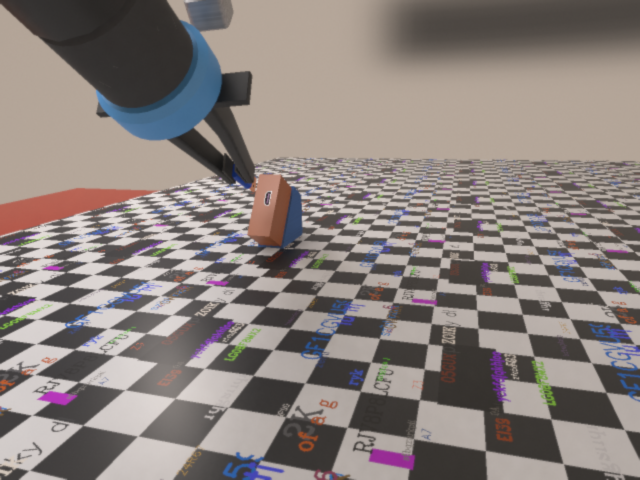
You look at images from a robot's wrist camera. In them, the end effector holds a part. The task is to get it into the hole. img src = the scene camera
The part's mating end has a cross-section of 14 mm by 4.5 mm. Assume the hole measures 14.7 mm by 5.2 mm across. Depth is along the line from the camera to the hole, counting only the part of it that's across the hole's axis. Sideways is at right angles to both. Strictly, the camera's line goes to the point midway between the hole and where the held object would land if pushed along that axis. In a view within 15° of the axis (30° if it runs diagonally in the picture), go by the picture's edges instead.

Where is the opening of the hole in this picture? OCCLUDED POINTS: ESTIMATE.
(267, 198)
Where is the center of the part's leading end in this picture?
(254, 185)
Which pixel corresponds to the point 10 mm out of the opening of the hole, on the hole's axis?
(263, 194)
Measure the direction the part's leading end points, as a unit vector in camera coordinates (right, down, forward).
[0.39, 0.32, 0.86]
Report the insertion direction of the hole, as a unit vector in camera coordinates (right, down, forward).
[0.27, 0.30, 0.91]
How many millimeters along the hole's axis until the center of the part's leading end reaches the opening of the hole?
34.0 mm
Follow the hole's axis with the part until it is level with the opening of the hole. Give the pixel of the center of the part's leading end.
(267, 198)
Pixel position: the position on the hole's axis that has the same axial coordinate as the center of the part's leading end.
(254, 184)
